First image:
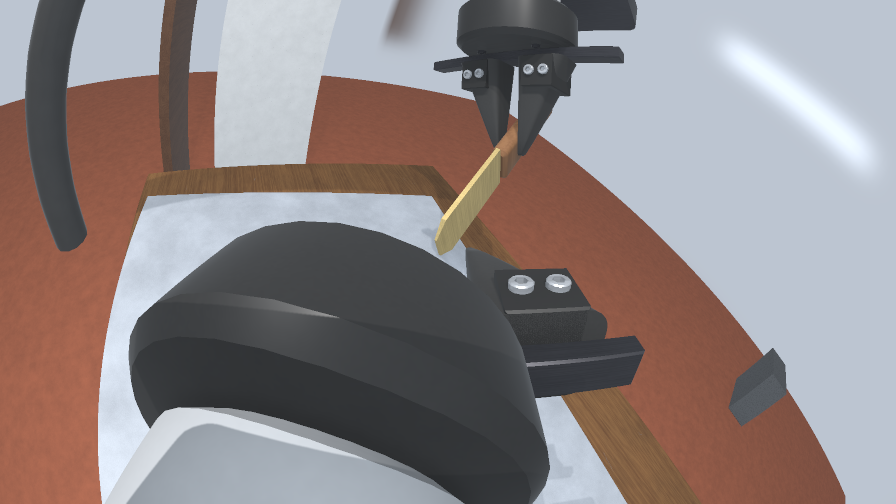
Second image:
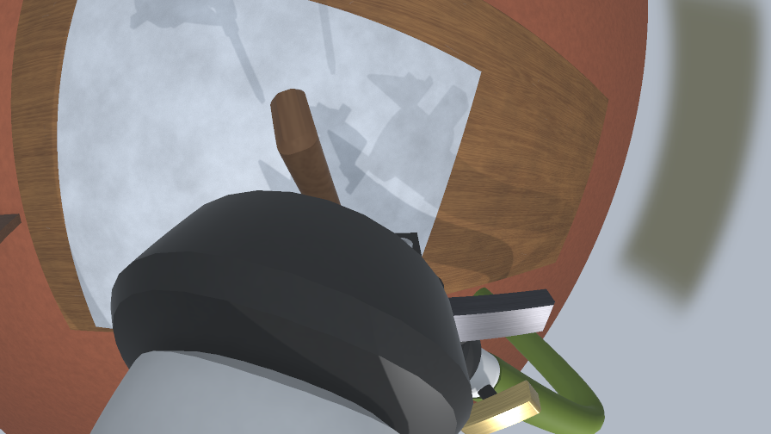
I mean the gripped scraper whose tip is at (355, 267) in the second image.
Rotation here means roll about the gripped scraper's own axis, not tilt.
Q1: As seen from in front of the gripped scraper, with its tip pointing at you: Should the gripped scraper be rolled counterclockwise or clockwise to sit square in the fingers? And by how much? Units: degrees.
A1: Counterclockwise, 20°

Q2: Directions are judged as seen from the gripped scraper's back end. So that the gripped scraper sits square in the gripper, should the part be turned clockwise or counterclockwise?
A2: Clockwise
